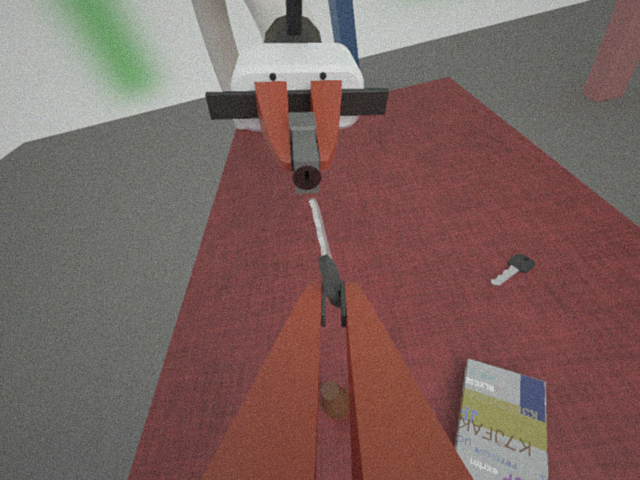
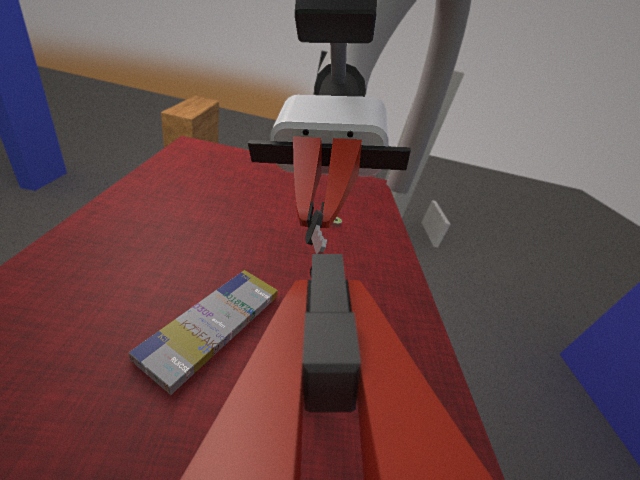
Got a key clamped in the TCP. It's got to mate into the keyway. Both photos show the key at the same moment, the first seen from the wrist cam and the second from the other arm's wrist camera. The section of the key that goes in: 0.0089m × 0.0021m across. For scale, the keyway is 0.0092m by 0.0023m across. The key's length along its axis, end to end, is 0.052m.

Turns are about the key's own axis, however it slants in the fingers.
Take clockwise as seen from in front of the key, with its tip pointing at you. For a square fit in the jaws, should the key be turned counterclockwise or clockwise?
counterclockwise
